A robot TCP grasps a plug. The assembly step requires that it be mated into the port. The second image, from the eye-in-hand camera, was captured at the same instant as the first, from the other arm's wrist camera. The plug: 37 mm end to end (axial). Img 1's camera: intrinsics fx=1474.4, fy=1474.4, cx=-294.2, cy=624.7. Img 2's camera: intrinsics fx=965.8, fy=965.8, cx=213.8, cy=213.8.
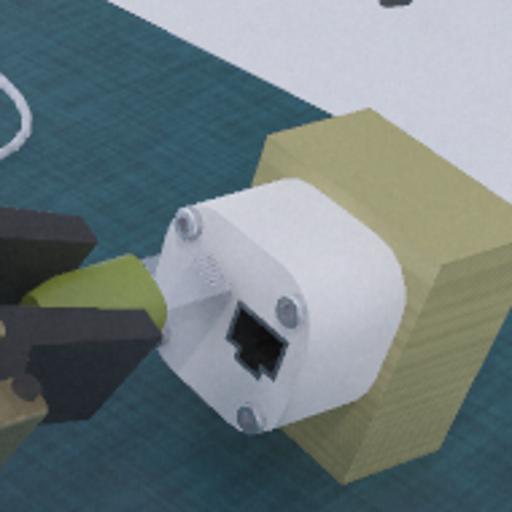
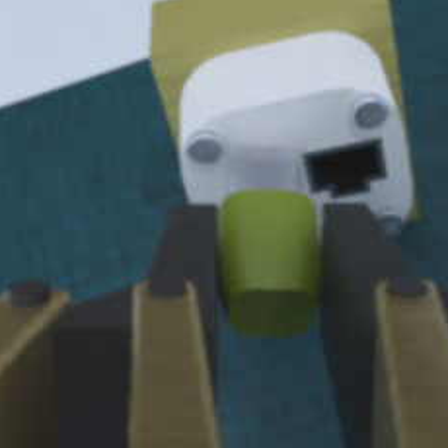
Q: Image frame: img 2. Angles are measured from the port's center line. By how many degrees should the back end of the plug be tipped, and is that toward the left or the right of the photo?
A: 3°, toward the right.

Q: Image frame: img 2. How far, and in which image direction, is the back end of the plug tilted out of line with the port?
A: 3° to the left

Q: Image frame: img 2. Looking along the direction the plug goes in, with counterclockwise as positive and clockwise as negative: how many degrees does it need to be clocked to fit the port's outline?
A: 15°

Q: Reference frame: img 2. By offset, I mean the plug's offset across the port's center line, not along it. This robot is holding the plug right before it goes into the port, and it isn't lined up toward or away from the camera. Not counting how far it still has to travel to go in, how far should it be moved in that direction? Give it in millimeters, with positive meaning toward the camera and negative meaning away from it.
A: -4.7 mm

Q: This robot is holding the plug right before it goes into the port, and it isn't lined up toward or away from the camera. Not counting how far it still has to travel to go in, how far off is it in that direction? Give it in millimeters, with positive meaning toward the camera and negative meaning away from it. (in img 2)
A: +4.7 mm

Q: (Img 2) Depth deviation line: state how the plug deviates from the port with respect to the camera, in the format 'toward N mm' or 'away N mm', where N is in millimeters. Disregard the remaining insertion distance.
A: toward 4.7 mm

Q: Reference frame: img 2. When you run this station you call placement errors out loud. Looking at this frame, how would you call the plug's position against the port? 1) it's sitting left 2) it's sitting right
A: 1

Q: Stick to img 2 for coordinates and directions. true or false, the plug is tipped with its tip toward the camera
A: true
